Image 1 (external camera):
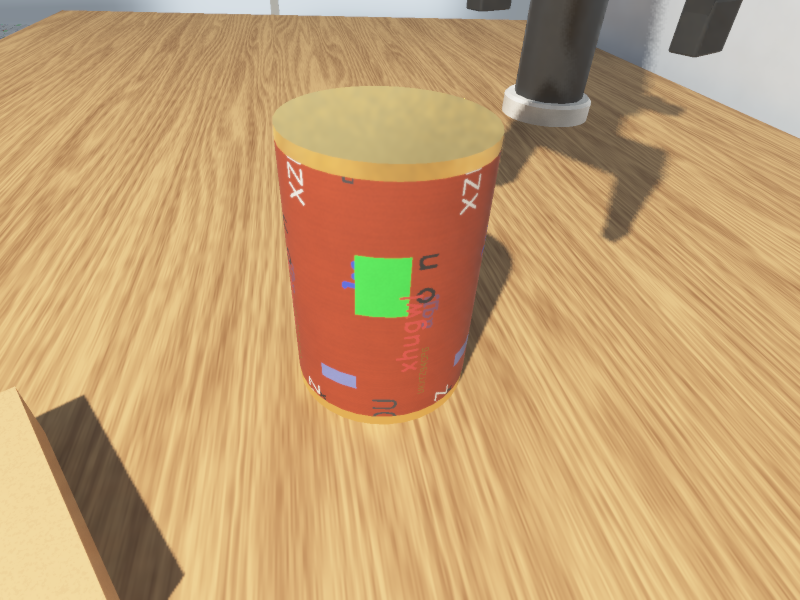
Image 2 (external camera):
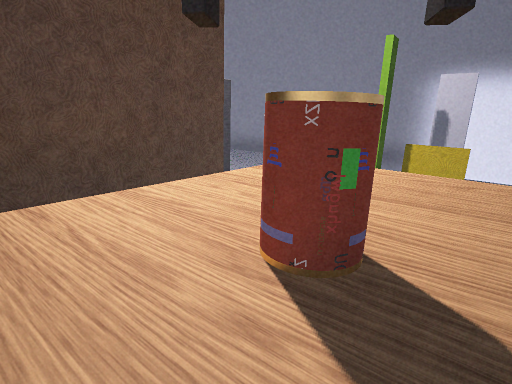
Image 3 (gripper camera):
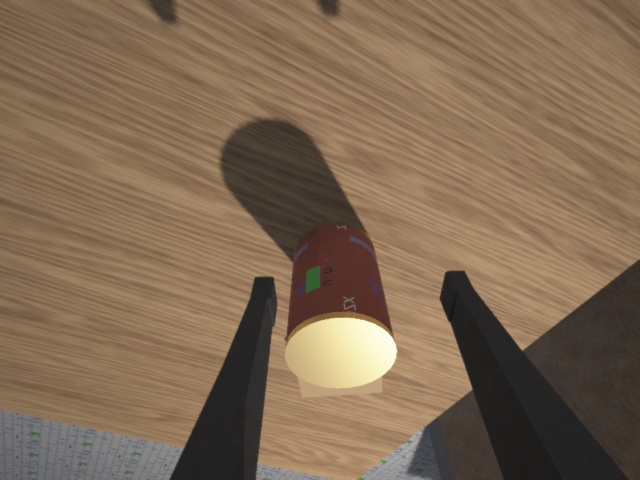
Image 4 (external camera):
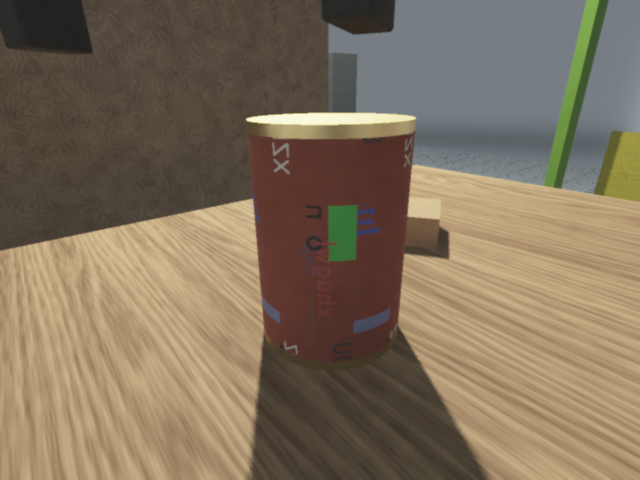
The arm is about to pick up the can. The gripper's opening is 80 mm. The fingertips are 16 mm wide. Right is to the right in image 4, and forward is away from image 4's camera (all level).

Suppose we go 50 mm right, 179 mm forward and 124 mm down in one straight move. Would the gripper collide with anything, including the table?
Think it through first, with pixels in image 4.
Path of the gripper's tip: [177, 41] to [341, 238]
Height above the table: 132 mm to 8 mm
After 57 mm, a finger hits the can at [375, 123].
Answer: Yes.
